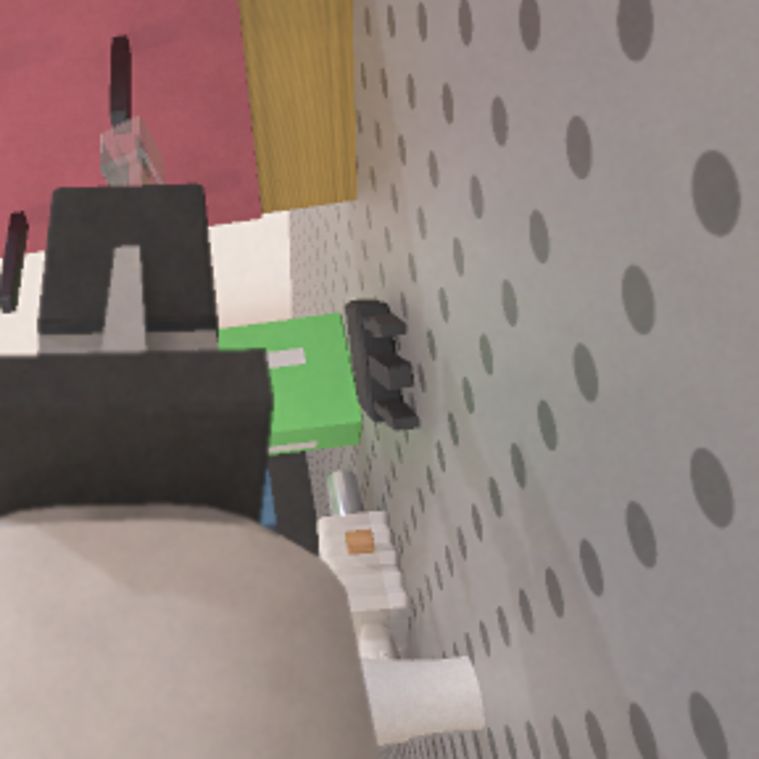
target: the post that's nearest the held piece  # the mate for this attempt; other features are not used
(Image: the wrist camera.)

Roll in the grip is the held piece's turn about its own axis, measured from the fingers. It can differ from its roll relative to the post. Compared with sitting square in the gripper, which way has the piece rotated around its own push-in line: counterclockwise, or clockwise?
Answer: It has rotated counterclockwise, by 26 degrees.

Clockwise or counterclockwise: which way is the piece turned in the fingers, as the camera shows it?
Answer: counterclockwise

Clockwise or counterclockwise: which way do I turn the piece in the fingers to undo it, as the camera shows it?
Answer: clockwise

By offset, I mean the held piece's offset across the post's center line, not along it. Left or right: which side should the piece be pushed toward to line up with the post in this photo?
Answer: left

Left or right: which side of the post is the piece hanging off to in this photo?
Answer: right

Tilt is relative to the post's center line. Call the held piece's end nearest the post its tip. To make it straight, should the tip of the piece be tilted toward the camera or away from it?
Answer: The tip should be tilted 6° toward the camera.

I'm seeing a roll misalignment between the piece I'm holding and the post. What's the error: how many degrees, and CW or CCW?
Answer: 17° CCW

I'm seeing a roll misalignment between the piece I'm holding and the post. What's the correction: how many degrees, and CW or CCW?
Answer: 17° CW

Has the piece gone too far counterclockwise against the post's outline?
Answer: Yes
